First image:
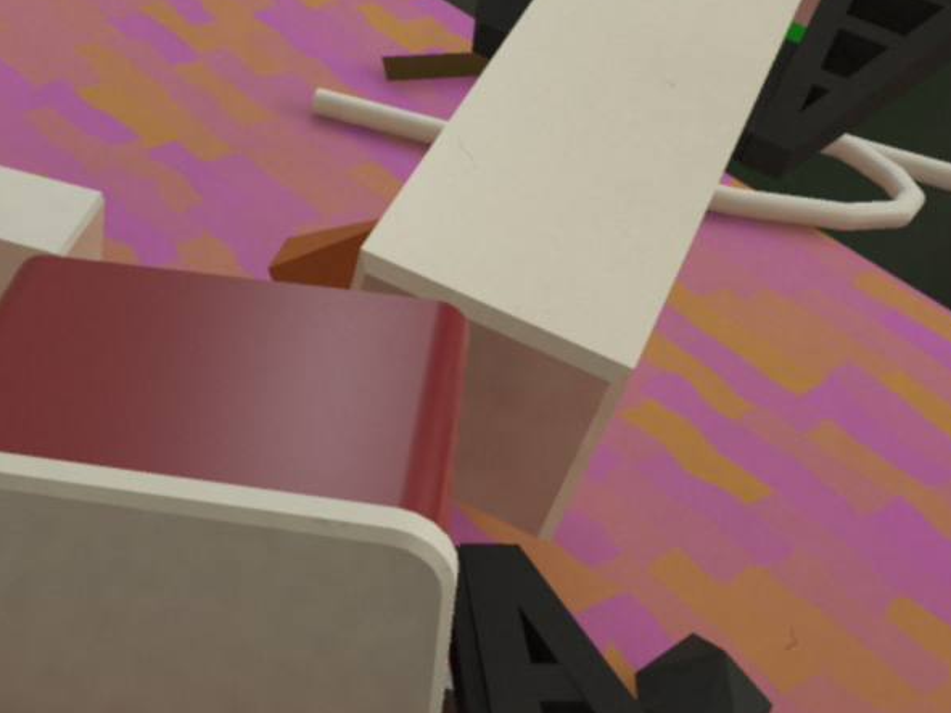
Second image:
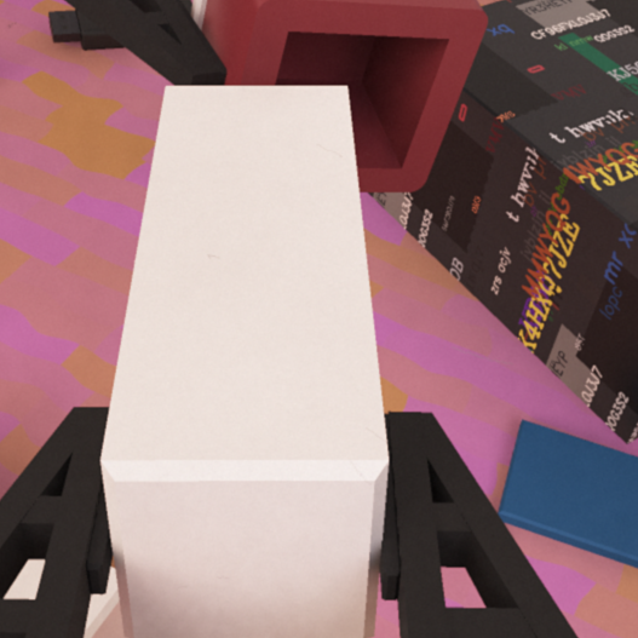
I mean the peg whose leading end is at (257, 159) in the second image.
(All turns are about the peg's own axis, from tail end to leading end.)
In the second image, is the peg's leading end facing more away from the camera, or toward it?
away
